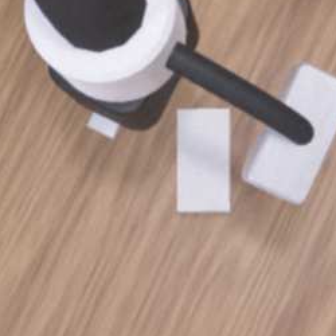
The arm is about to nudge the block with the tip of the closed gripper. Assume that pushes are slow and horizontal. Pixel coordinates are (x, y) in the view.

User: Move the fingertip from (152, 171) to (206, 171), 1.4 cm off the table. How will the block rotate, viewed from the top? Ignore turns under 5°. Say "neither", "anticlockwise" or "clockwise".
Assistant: anticlockwise
